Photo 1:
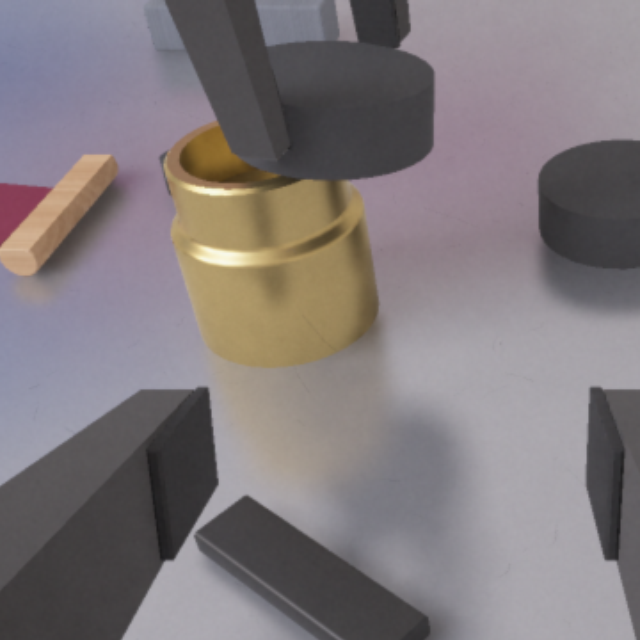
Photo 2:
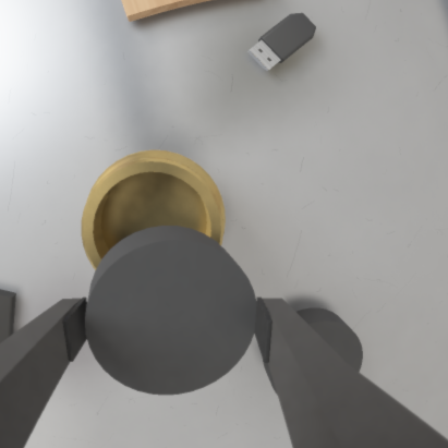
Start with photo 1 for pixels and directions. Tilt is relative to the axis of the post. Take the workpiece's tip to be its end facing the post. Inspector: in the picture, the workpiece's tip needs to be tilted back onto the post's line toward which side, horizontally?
Right
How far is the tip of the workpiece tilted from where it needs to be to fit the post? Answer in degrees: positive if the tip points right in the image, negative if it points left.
-7°
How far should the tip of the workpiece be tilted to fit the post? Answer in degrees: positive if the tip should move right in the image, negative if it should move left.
+7°
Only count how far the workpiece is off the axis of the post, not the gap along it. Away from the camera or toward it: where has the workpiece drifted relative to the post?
Toward it
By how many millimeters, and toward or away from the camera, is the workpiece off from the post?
12.0 mm toward the camera.
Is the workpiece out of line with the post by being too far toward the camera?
Yes
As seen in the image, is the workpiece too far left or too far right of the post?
Too far right
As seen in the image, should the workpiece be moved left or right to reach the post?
Left
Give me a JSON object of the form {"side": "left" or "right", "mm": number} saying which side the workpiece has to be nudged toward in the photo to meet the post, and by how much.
{"side": "left", "mm": 23.2}
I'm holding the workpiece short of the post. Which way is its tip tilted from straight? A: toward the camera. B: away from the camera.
A
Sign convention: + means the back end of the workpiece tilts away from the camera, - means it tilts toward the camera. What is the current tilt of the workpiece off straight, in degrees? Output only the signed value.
+3
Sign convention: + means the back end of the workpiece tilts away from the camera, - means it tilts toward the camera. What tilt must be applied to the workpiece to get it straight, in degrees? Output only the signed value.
-3
